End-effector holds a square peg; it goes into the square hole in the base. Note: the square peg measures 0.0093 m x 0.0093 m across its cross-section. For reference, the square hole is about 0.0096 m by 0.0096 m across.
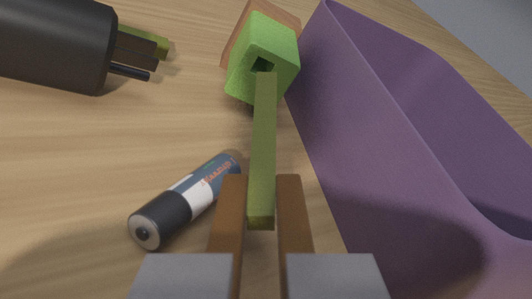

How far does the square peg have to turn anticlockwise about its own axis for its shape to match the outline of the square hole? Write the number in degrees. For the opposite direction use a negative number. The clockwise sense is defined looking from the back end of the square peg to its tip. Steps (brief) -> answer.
Across its tip, its midline runs from [257, 79] to [276, 80]
Matched to the square hole, that would run from [258, 75] to [275, 83]
So it's rolled about 28° anticlockwise
Answer: -28
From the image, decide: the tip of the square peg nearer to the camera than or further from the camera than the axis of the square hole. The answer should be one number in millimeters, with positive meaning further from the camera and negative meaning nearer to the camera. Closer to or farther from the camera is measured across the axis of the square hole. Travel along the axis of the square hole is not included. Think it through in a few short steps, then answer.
Tip at [266, 79], square hole at [262, 68]
Gap along the axis ≈ 14.7 mm
Pushed straight in, it lands at [266, 65]
Its miss has a component of 3.1 px nearer to the camera
Scale that way ≈ 1.82 px/mm
Offset = 3.1 / 1.82 = 1.7 mm
Answer: -1.7
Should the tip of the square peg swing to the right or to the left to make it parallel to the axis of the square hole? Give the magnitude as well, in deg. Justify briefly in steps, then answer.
Tip at [266, 79]
50 mm back along its center line: [263, 160]
If it were straight, that would be at [267, 148]
The difference has a component of 3.6 px to the left
At about 2.7 px/mm, that's 3.6 / 2.7 = 1.3 mm
Its back end leans asin(1.3 / 50) = 1° that way, so its tip points to the right
Answer: 1 degree left
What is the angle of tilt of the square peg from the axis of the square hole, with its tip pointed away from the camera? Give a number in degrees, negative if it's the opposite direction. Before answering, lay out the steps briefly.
Tip at [266, 79]
50 mm back along its center line: [263, 160]
If it were straight, that would be at [267, 148]
The difference has a component of 13.0 px further from the camera
At about 2.04 px/mm, that's 13.0 / 2.04 = 6.4 mm
Its back end leans asin(6.4 / 50) = 7° that way, so its tip points nearer to the camera
Answer: -7
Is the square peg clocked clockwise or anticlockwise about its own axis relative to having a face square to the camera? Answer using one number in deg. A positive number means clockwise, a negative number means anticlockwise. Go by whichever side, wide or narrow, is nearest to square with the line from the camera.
-2
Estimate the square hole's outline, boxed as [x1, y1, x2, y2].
[249, 56, 275, 79]
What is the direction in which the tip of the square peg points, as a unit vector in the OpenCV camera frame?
[0.03, -0.73, 0.68]
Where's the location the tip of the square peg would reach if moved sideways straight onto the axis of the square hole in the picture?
[262, 83]
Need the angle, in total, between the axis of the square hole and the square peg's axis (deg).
7
